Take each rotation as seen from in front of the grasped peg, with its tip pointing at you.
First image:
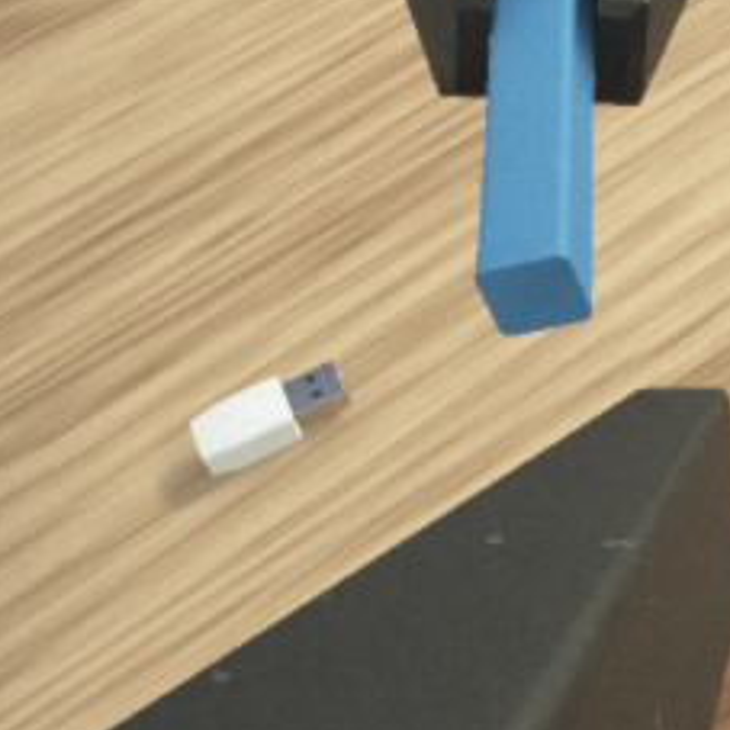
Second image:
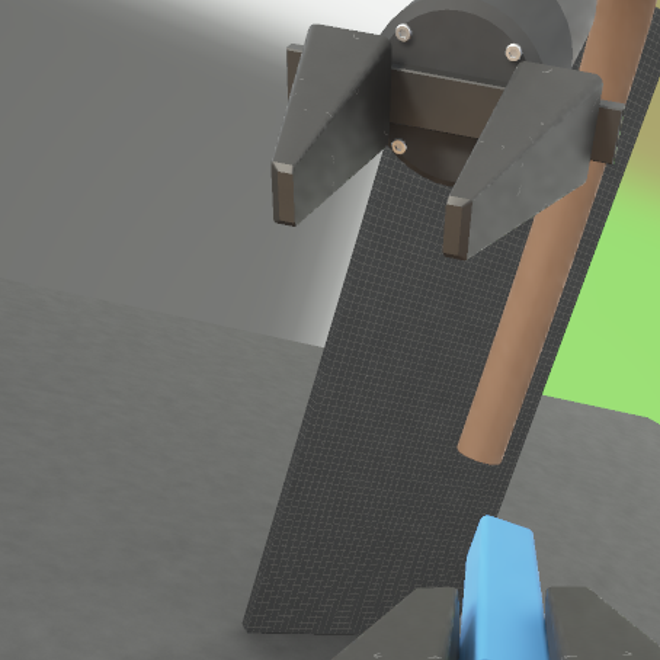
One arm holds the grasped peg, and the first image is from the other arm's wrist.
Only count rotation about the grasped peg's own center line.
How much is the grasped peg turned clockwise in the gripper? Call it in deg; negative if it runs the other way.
-20
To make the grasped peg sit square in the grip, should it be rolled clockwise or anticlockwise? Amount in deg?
Clockwise, 20°
